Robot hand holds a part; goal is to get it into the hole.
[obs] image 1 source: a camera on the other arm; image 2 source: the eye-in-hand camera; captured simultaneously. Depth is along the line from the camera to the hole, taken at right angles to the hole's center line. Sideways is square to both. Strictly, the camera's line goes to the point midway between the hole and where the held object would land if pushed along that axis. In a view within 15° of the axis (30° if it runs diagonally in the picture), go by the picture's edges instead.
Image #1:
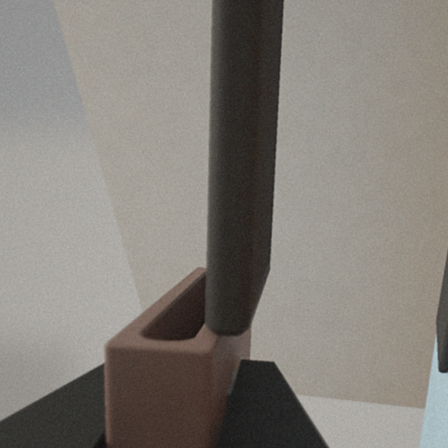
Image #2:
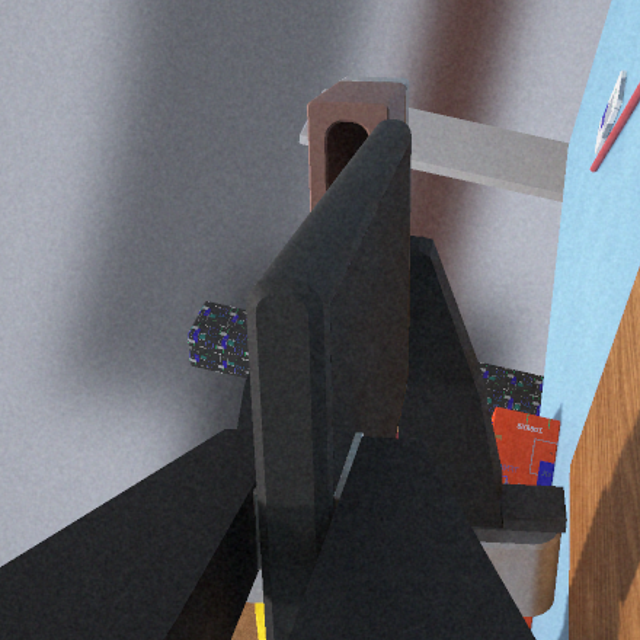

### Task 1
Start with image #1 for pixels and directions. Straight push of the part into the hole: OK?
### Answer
Not yet. Shift the part 10.3 mm left. Then push it straight in.
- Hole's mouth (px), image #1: (201, 295)
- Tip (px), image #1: (245, 296)
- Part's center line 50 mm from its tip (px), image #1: (254, 69)
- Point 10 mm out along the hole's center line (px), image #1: (202, 253)
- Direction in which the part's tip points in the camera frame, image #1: [-0.05, 0.97, 0.23]
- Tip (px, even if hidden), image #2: (392, 259)
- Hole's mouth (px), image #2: (349, 265)
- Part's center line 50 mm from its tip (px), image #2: (363, 343)
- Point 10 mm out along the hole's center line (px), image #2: (342, 278)
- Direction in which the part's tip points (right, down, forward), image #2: [0.04, -0.36, 0.93]
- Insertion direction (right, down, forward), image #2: [0.04, -0.36, 0.93]
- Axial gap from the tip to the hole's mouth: 0.1 mm
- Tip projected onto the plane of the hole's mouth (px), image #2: (392, 259)
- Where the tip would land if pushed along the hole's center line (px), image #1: (245, 296)
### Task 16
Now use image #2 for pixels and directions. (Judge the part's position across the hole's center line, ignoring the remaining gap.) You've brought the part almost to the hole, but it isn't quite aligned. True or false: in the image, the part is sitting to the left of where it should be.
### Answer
False
